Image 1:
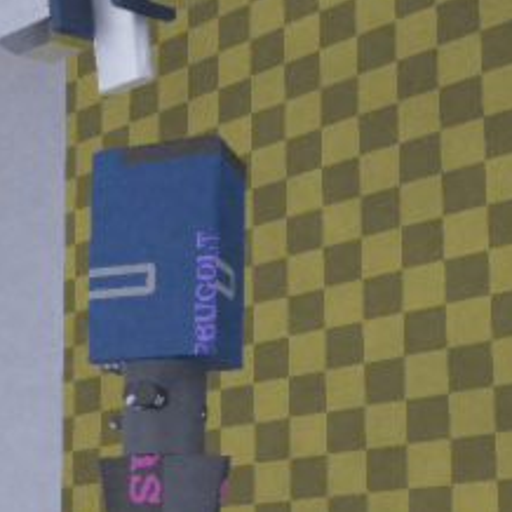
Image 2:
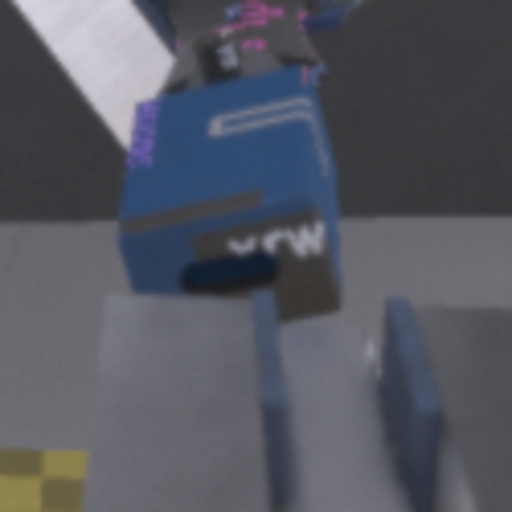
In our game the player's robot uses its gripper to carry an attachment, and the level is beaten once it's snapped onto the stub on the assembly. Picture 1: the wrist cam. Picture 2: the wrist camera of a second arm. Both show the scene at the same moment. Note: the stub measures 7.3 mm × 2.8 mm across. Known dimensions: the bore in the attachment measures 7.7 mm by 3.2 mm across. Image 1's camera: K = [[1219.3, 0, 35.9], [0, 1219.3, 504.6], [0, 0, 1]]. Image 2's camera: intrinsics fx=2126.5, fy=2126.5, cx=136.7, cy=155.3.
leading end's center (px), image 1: x=169, y=157
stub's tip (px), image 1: x=126, y=86
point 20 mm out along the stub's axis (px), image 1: x=146, y=259
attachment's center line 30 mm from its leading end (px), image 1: x=163, y=424
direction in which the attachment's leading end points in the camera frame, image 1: [0.03, -1.00, 0.06]
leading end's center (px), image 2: x=229, y=274
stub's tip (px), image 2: x=318, y=344
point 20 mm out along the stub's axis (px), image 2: x=303, y=255
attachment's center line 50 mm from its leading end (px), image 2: x=240, y=19
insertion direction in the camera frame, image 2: [-0.02, 0.26, -0.96]
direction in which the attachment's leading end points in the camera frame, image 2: [-0.06, 0.43, -0.90]
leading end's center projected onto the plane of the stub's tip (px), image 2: x=232, y=319
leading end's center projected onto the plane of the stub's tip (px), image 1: x=159, y=68

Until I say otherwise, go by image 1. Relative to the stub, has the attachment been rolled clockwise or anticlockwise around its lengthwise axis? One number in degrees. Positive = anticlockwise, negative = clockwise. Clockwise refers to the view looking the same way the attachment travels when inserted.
-16.8

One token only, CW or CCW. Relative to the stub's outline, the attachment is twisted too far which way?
CW

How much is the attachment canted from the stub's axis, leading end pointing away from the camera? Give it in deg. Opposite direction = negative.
7.3

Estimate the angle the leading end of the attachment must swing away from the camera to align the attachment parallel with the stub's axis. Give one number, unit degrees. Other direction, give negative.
-7.3

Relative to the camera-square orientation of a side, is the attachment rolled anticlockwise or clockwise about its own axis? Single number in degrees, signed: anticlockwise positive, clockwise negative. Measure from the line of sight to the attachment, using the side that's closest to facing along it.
20.5

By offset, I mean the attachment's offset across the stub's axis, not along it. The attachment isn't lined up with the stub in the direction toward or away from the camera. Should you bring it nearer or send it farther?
Farther

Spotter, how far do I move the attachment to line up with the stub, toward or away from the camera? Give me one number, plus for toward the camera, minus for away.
-5 mm

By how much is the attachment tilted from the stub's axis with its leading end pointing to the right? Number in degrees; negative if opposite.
7.5

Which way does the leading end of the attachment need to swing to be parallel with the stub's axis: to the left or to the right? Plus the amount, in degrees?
left, 7.5°

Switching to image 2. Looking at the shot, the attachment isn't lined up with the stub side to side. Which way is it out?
Left

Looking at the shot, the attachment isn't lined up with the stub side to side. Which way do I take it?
Right

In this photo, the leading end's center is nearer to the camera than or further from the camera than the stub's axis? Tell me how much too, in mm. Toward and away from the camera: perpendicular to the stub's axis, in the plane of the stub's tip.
nearer, 3 mm

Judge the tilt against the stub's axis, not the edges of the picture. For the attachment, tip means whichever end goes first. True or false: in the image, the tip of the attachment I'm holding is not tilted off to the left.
False

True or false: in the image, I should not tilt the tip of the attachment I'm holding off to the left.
True
